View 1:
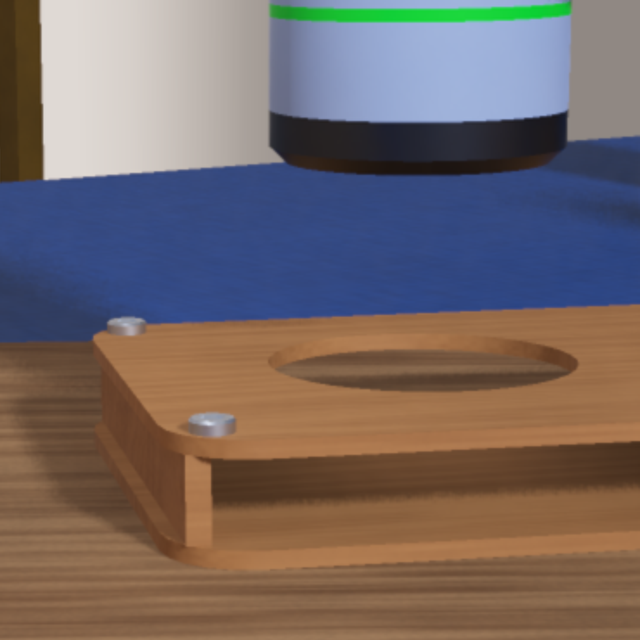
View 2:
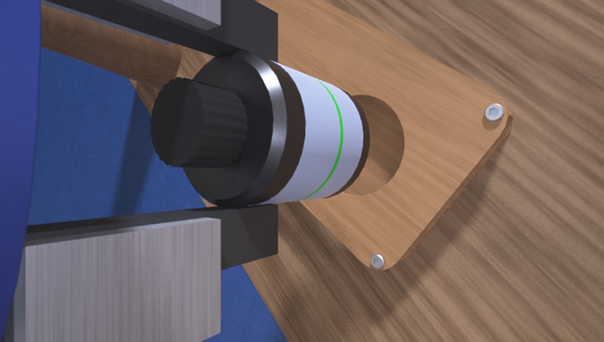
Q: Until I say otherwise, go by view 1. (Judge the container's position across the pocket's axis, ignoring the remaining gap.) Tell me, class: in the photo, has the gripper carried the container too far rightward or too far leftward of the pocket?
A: It has carried it too far leftward.

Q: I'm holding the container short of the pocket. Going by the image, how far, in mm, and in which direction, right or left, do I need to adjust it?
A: 1.0 mm, right

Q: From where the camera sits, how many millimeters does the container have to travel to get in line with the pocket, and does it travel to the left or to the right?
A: 1.0 mm, to the right
